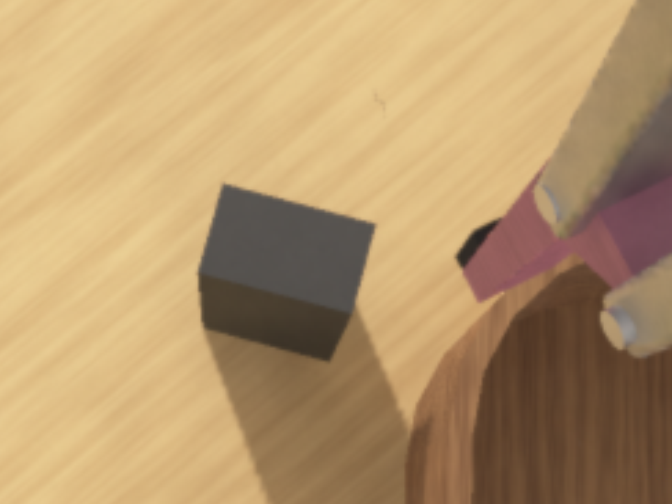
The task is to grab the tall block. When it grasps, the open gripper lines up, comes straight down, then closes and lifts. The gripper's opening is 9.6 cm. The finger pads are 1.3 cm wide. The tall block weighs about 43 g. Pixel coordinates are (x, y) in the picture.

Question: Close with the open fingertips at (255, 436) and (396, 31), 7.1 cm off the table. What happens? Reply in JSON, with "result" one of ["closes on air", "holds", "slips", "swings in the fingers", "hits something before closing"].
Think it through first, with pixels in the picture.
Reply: Way in: clear.
Between the pads: nothing. They close 0.7 cm short of it.
Answer: {"result": "closes on air"}
